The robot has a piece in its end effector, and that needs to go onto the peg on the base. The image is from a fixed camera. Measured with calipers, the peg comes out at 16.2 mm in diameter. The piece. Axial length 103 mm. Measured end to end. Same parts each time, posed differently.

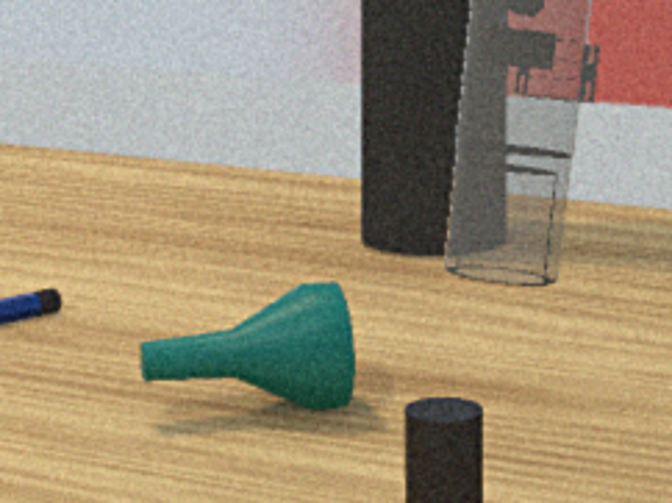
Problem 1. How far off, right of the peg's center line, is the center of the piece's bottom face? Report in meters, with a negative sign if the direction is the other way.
0.0115
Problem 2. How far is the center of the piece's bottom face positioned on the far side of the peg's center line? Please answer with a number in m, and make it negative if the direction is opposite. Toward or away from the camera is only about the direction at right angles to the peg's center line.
-0.0131
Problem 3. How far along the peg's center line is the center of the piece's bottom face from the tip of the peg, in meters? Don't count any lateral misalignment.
0.0314 m

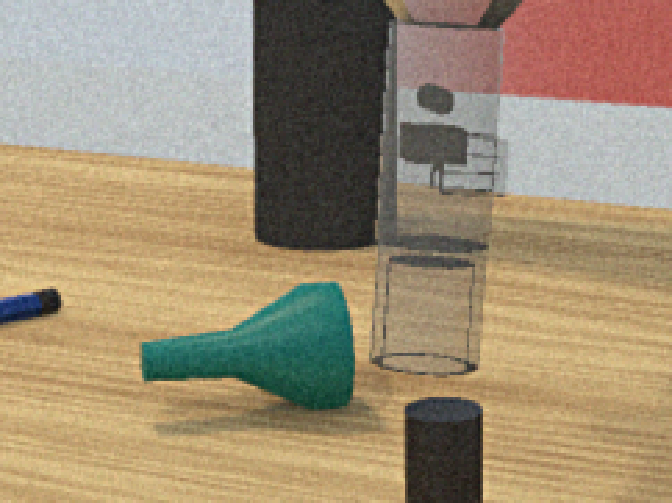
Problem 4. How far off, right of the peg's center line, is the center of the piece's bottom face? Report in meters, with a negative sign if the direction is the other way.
-0.0038
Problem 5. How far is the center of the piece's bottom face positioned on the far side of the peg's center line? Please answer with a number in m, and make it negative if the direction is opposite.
0.0003
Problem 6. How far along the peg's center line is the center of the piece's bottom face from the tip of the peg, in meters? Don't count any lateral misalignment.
0.0094 m
